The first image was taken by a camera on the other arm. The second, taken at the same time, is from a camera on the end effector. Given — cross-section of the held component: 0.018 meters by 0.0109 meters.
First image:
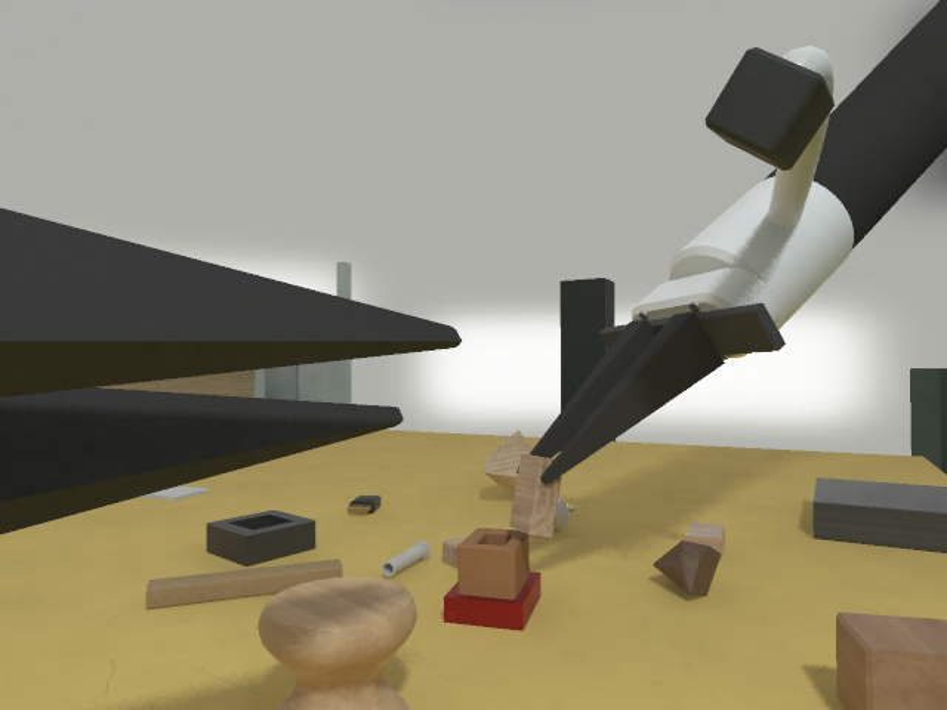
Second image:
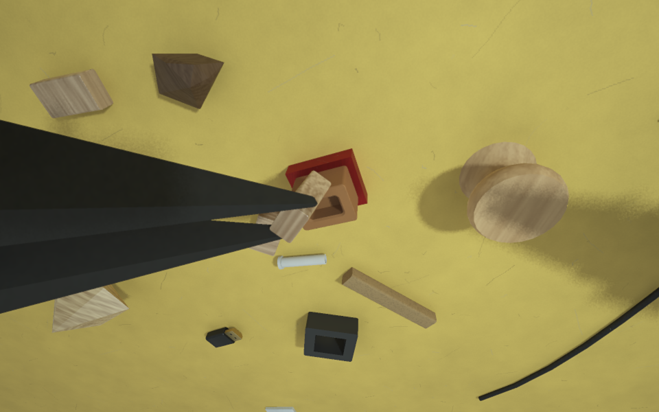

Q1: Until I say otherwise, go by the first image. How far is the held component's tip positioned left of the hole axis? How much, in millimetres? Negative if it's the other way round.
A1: -14.3
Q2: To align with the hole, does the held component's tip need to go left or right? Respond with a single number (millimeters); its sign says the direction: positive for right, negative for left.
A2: -14.3
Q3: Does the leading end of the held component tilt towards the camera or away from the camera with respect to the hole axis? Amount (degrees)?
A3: 7° towards
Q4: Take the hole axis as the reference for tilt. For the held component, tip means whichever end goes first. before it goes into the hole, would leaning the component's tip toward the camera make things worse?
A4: yes
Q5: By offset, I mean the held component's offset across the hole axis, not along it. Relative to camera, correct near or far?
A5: Far
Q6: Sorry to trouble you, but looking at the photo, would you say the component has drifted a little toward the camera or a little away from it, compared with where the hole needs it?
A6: toward
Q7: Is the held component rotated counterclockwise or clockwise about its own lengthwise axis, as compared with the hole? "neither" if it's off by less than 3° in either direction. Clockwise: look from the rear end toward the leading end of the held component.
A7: counterclockwise
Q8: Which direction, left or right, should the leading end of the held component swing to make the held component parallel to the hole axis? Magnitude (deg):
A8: 10° right
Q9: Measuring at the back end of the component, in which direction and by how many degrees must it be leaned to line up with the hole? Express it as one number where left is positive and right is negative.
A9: +10°
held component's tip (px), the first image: (530, 531)
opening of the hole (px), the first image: (494, 537)
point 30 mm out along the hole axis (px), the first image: (494, 464)
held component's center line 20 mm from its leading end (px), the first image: (538, 481)
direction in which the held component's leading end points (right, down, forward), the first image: [-0.18, 0.97, -0.13]
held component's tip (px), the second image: (313, 189)
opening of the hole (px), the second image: (323, 209)
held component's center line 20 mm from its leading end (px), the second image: (297, 210)
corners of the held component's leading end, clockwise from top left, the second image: (313, 169), (332, 183), (313, 208), (295, 195)
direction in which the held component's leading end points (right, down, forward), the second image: [0.29, -0.50, 0.81]
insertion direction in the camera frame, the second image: [0.10, -0.59, 0.80]
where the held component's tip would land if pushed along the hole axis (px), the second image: (314, 185)
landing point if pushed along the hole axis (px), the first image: (530, 541)
